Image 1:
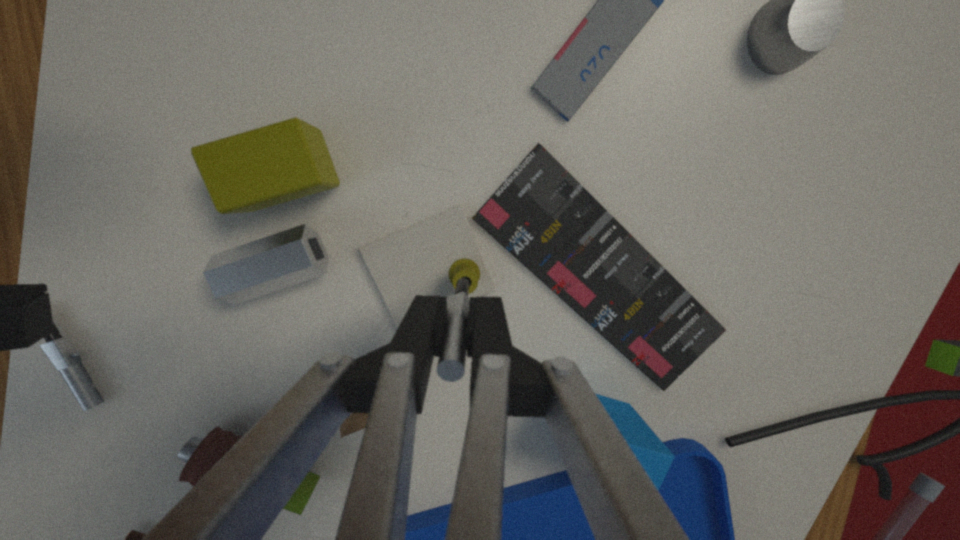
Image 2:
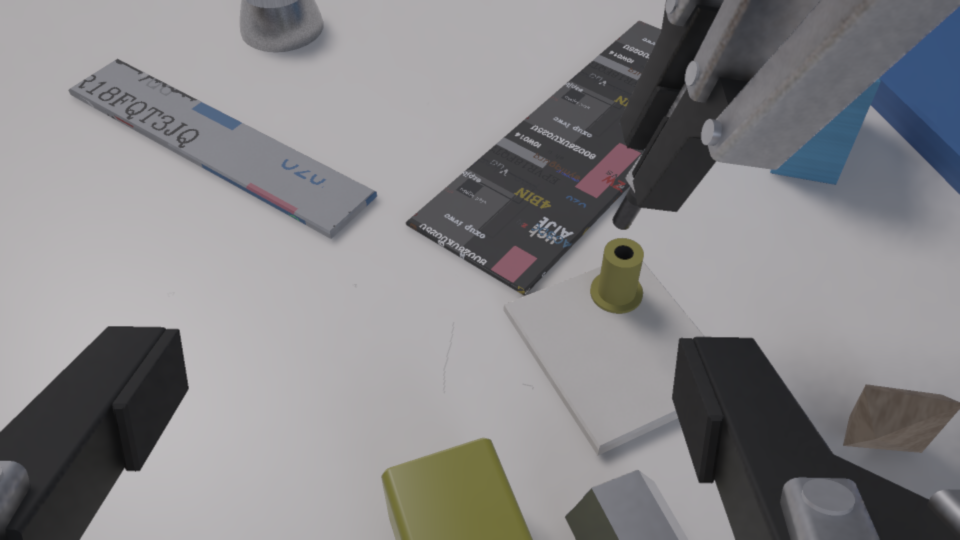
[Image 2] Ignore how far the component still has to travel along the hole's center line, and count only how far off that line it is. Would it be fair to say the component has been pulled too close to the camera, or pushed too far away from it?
pulled

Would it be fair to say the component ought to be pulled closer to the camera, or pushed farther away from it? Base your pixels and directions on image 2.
pushed

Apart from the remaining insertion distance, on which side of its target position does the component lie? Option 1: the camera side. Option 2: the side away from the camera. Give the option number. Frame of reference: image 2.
1

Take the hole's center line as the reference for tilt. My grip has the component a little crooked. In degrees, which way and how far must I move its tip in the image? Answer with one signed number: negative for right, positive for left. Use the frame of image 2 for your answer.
-15°

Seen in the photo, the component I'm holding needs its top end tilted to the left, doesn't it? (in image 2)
Yes

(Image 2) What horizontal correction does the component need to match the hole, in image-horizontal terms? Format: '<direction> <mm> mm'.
right 2.0 mm
